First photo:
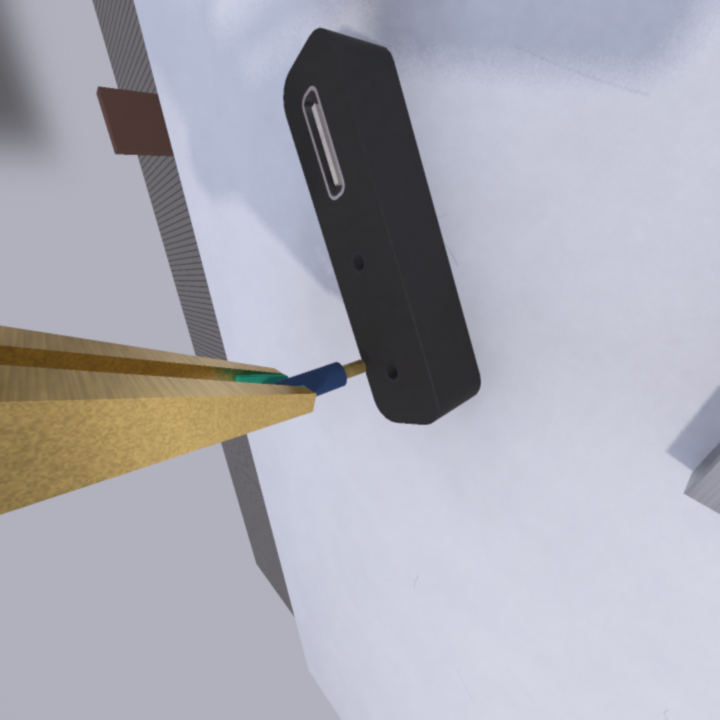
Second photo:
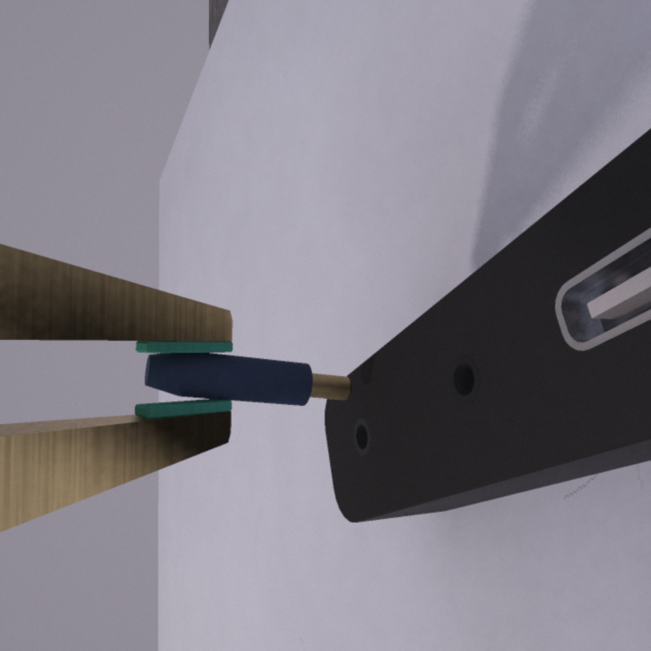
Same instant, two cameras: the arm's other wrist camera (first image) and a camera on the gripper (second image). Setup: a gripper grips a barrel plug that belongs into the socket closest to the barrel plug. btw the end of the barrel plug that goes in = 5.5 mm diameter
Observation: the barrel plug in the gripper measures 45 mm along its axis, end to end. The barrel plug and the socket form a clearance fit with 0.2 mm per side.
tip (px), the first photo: [363, 365]
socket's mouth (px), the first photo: [391, 372]
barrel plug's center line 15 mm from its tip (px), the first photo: [330, 377]
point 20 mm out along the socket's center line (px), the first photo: [350, 390]
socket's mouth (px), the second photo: [362, 437]
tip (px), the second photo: [348, 388]
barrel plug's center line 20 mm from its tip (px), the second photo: [266, 381]
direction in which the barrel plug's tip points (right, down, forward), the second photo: [0.91, 0.12, 0.39]
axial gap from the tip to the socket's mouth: 3.9 mm
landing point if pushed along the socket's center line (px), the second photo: [363, 388]
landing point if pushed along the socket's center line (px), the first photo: [370, 362]
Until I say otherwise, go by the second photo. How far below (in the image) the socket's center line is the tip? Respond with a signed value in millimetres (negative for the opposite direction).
-11.3
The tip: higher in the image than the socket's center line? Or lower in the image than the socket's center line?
higher
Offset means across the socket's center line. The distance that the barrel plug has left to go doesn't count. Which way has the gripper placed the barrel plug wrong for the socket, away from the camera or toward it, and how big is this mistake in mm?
Toward the camera, 2.0 mm.
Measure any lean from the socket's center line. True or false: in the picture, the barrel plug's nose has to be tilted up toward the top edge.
True
